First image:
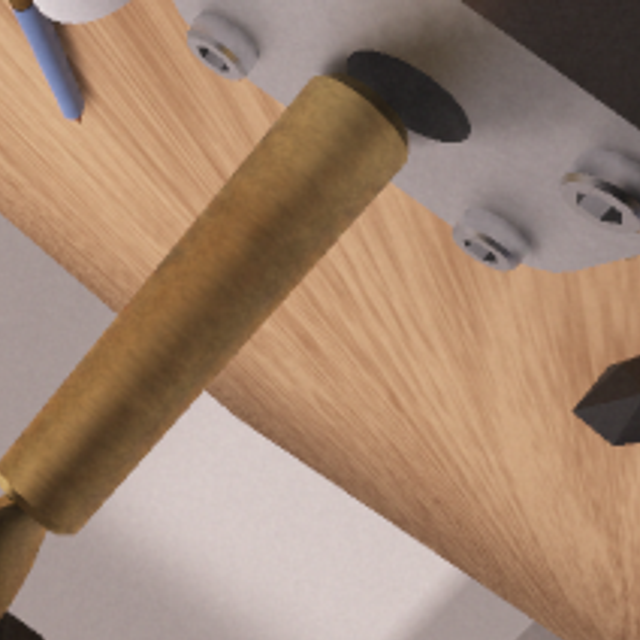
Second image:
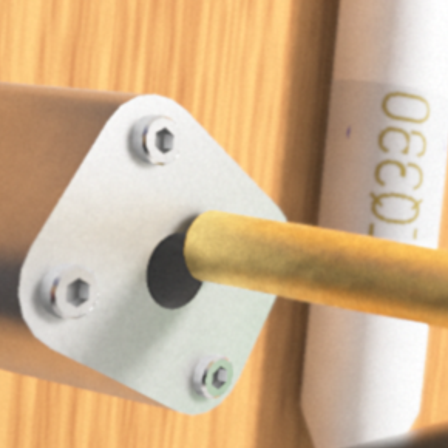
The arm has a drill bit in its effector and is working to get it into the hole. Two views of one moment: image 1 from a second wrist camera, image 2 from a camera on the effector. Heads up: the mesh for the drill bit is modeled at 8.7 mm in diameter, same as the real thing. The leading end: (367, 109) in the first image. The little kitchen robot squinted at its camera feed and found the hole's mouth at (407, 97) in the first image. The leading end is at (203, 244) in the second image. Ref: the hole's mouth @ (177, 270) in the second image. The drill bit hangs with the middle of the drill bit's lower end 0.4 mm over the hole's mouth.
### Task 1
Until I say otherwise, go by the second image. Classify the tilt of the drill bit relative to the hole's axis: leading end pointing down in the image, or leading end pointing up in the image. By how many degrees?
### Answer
Up, 1 degree
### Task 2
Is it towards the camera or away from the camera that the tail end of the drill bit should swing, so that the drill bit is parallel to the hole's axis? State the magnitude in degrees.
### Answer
Towards, 5 degrees
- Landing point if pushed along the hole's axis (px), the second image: (201, 244)
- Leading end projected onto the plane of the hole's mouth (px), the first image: (371, 104)
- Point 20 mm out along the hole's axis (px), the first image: (195, 379)
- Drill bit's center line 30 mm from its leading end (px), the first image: (65, 465)
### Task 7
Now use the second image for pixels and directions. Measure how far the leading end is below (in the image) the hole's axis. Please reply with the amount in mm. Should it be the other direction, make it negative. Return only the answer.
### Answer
-4
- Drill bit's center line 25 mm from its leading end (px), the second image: (394, 279)
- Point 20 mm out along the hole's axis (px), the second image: (324, 296)
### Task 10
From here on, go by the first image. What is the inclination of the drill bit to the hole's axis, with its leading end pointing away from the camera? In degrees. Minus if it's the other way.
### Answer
0
